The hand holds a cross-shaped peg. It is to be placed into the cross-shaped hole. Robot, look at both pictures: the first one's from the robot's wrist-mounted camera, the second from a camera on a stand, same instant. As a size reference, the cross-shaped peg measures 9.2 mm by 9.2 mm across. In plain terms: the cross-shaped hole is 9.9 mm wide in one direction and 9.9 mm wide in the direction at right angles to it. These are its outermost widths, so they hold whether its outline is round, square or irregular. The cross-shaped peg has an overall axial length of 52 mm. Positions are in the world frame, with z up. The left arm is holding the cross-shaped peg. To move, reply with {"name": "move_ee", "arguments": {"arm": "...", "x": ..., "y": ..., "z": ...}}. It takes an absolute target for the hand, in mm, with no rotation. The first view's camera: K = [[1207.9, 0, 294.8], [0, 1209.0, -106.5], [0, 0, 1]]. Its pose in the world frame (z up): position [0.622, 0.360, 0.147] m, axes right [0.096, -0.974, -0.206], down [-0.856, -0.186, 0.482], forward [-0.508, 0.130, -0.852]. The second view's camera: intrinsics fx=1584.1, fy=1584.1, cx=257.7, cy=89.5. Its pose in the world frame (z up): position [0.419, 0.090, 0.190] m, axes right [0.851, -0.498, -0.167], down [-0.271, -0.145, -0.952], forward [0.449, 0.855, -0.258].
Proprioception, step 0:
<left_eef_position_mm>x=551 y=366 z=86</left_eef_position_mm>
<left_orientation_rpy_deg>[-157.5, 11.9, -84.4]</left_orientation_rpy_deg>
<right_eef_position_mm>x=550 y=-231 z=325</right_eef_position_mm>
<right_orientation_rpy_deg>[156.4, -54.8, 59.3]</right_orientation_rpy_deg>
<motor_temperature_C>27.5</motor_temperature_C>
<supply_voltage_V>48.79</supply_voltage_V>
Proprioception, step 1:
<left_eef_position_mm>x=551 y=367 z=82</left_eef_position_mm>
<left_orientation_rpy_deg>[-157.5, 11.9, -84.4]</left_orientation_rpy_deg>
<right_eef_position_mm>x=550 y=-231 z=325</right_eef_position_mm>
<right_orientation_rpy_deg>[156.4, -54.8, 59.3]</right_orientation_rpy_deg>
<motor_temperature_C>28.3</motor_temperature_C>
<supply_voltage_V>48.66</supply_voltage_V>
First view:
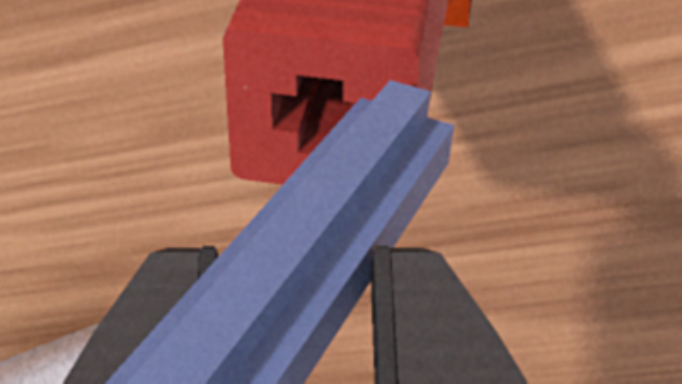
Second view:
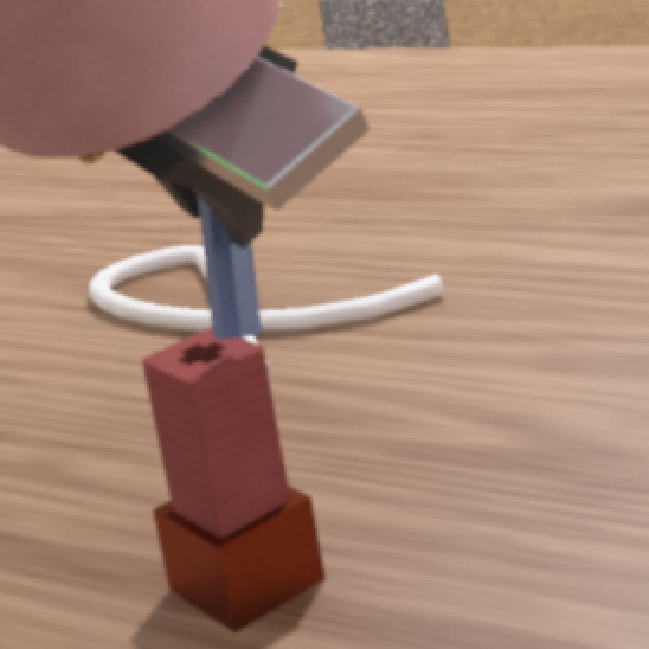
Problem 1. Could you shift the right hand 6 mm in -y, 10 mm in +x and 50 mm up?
{"name": "move_ee", "arguments": {"arm": "right", "x": 560, "y": -237, "z": 375}}
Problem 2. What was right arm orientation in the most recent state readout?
[156.4, -54.8, 59.3]
